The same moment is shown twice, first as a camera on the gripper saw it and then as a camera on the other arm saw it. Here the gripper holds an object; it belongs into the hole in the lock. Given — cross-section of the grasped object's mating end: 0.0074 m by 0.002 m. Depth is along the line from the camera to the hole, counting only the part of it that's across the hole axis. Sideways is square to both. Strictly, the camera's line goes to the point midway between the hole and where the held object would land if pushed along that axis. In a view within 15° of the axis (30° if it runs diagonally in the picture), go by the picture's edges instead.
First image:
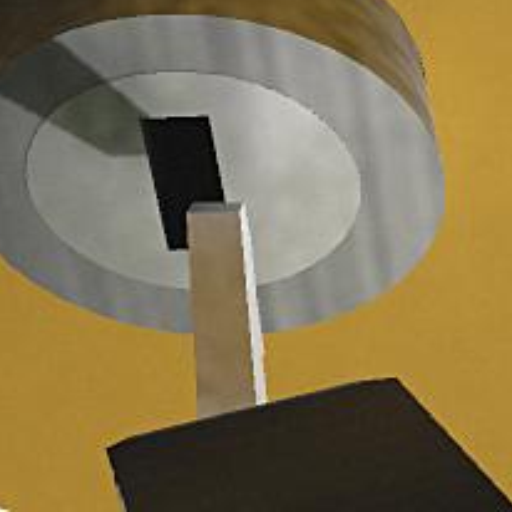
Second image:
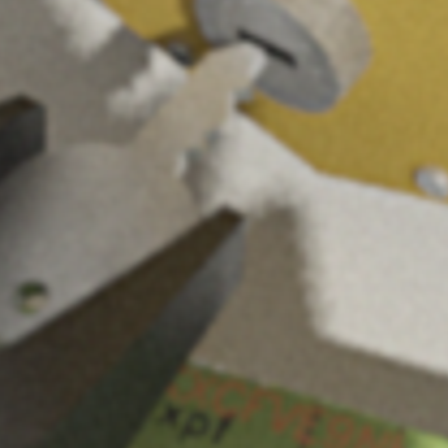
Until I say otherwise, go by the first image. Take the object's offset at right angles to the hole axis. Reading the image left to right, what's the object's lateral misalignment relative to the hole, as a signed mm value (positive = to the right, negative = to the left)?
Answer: +1.2 mm
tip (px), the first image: (221, 220)
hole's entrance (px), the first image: (187, 184)
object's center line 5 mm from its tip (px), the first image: (228, 313)
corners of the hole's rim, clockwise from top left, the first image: (138, 117), (208, 114), (235, 249), (168, 249)
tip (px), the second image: (255, 53)
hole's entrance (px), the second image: (267, 47)
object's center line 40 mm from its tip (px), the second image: (17, 323)
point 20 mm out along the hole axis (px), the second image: (155, 174)
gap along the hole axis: 2.0 mm
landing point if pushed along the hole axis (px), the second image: (266, 40)
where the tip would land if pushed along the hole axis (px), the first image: (219, 186)

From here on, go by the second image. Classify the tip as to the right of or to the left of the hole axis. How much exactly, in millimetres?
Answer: left, 0.5 mm
